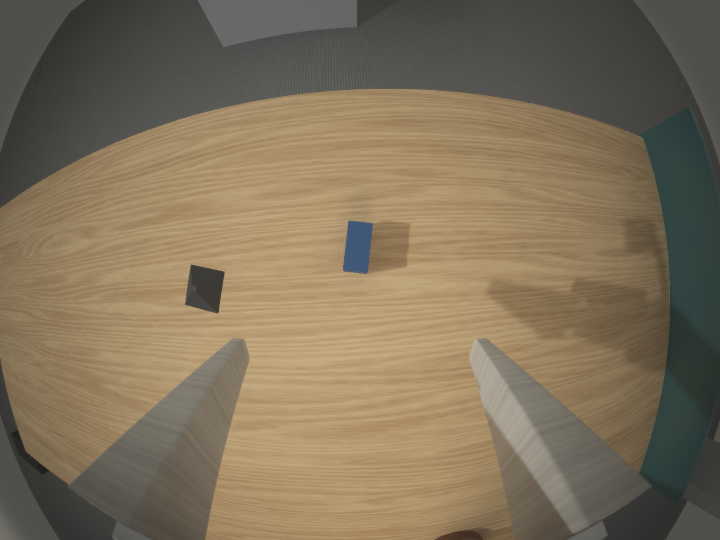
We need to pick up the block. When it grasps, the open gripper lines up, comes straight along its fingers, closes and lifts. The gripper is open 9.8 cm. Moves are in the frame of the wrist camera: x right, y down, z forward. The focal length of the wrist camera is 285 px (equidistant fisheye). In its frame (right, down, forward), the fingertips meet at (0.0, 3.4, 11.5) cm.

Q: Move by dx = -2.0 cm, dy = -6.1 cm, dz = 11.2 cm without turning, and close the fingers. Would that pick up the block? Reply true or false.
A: false

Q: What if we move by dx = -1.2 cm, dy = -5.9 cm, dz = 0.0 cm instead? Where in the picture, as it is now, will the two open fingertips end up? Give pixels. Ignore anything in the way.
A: (221, 214) and (447, 211)

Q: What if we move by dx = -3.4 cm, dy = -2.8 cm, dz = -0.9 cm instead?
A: (170, 284) and (400, 286)
